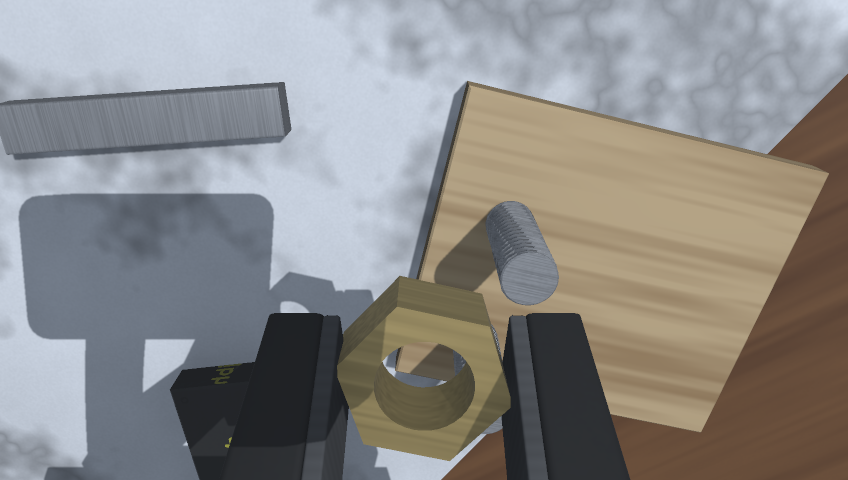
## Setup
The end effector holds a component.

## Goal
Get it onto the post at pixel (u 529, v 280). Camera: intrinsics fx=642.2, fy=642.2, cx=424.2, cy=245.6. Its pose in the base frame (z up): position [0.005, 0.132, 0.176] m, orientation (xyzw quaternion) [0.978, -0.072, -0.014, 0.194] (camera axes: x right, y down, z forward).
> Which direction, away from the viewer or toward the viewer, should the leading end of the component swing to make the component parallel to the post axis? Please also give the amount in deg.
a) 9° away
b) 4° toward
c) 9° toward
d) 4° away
b

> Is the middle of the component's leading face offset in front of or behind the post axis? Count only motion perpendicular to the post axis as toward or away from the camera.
in front

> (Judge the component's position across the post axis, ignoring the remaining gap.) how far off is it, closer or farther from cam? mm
closer, 12.3 mm

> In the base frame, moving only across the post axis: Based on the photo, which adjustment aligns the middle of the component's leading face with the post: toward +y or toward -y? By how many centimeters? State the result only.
-y, 1.12 cm

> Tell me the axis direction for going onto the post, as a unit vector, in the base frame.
[0.00, 0.00, -1.00]

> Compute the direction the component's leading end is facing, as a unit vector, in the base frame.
[-0.01, -0.07, -1.00]
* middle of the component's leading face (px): [424, 347]
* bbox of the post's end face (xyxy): [500, 253, 559, 305]
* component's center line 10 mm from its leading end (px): [424, 386]
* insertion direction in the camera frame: [0.00, -0.38, 0.92]
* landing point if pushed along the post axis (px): [424, 241]
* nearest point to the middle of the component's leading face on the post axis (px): [571, 398]
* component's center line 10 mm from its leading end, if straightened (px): [424, 391]
